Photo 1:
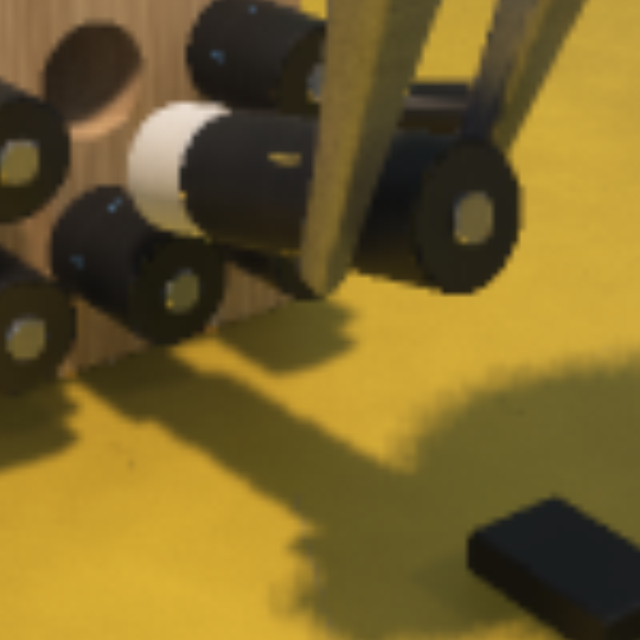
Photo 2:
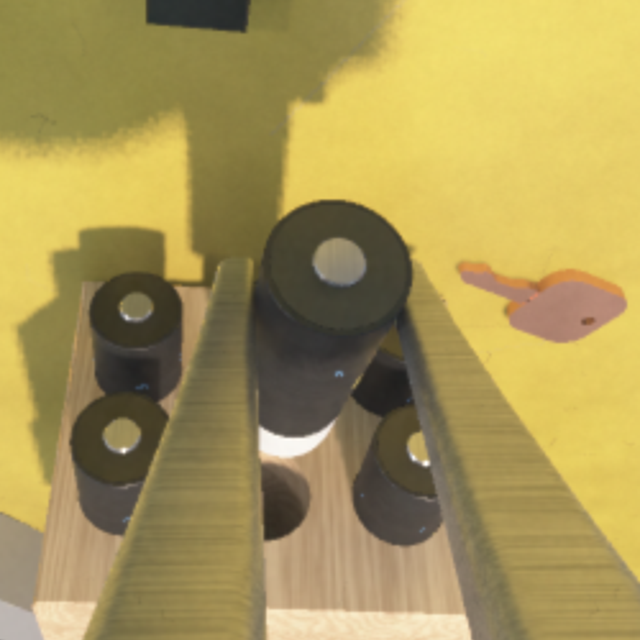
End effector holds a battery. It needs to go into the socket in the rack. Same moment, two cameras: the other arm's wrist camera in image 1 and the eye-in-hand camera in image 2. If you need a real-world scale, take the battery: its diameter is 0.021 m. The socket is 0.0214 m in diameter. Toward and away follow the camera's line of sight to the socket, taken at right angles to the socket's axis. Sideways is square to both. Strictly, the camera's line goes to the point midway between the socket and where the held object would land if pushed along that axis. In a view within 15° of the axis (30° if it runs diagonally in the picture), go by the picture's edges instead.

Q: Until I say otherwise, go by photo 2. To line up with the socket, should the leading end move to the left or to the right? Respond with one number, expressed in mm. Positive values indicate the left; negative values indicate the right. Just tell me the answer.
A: 0

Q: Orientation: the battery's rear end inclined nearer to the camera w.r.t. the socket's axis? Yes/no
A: yes

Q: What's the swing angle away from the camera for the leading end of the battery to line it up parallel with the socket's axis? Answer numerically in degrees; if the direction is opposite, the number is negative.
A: -11

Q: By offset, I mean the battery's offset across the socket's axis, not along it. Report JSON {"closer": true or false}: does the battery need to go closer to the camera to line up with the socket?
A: {"closer": true}

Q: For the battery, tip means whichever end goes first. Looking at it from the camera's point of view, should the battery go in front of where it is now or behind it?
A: front

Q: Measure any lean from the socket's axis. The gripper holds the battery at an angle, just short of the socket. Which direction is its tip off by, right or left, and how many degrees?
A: Left, 3 degrees

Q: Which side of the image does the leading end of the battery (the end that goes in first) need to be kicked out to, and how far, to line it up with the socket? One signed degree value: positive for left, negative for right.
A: -3°
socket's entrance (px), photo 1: [93, 80]
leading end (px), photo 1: [180, 166]
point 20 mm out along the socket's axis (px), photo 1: [157, 110]
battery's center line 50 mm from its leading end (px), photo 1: [374, 201]
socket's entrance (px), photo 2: [263, 493]
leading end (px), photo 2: [283, 406]
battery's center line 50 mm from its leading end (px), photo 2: [318, 317]
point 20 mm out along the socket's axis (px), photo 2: [271, 455]
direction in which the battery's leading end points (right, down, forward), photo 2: [-0.08, 0.46, 0.88]
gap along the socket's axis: 29 mm
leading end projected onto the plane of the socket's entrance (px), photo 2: [270, 464]
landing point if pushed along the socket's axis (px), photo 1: [86, 119]
